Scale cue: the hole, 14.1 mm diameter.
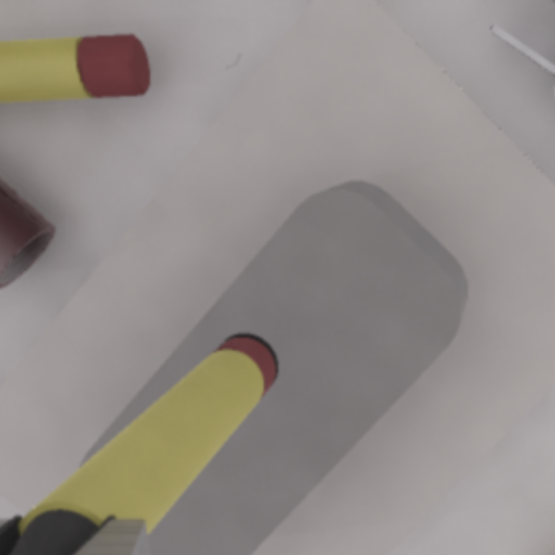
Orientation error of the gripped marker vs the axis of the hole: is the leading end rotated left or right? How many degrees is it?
0 degrees
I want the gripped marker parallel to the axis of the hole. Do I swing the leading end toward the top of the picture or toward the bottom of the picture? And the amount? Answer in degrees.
1 degree down
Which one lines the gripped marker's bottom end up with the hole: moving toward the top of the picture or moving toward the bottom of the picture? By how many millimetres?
3.1 mm down
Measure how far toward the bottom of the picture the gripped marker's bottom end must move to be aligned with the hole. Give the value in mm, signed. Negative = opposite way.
3.1
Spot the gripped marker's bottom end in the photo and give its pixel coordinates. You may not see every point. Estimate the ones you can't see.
(245, 367)
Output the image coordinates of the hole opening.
(246, 364)
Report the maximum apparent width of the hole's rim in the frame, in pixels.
66
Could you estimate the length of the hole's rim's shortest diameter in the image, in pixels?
60
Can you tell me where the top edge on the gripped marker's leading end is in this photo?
(243, 341)
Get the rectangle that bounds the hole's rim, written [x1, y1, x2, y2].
[214, 333, 278, 395]
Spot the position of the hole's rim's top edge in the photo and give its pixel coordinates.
(243, 332)
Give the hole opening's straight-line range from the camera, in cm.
25.4 cm
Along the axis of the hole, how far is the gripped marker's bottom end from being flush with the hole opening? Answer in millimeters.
17.0 mm
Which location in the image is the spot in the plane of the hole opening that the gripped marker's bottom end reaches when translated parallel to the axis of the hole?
(263, 350)
